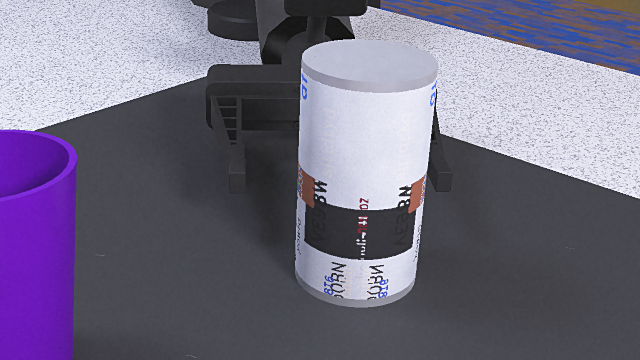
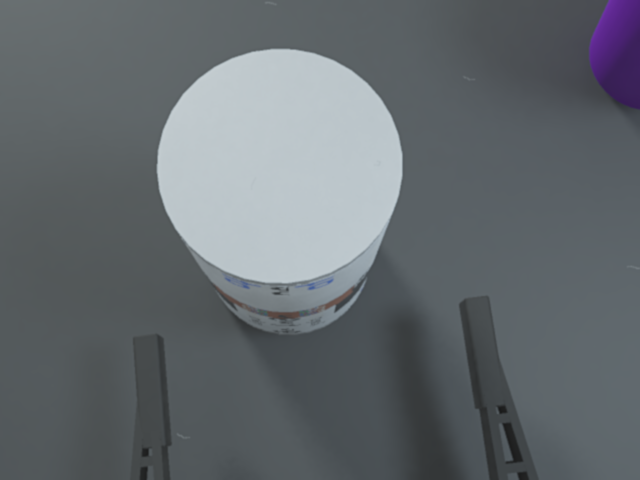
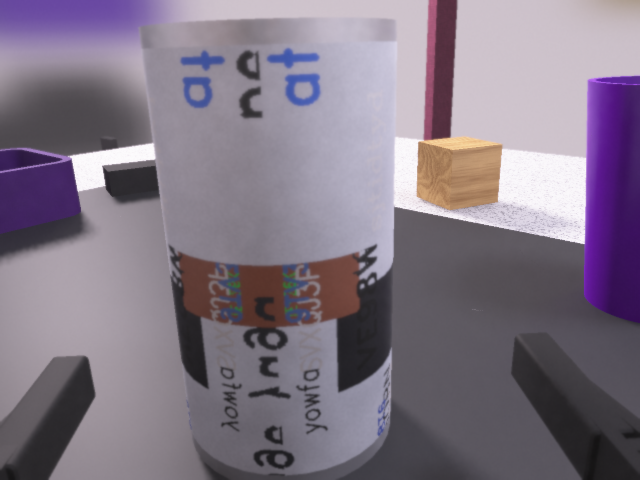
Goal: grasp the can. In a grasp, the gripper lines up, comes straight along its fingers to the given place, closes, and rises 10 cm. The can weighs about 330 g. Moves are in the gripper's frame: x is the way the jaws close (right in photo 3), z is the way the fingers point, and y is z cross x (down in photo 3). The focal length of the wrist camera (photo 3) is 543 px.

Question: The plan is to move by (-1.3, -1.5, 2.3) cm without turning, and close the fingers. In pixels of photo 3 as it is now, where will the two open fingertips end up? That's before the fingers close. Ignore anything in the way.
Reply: (65, 287) and (441, 270)

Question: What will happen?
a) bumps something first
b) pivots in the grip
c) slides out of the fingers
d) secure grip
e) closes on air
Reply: d

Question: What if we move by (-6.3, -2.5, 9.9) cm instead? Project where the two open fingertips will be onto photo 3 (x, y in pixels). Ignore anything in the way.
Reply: (9, 192) and (275, 182)

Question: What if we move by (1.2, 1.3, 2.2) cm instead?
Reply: (165, 371) and (519, 353)

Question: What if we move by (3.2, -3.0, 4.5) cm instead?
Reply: (229, 209) and (565, 195)

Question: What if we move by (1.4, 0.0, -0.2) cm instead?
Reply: (146, 377) and (568, 356)

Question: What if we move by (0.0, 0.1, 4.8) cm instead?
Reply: (142, 297) and (458, 282)

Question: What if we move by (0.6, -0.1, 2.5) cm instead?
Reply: (142, 325) and (499, 308)

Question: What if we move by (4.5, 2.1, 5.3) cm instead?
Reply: (278, 335) and (571, 321)
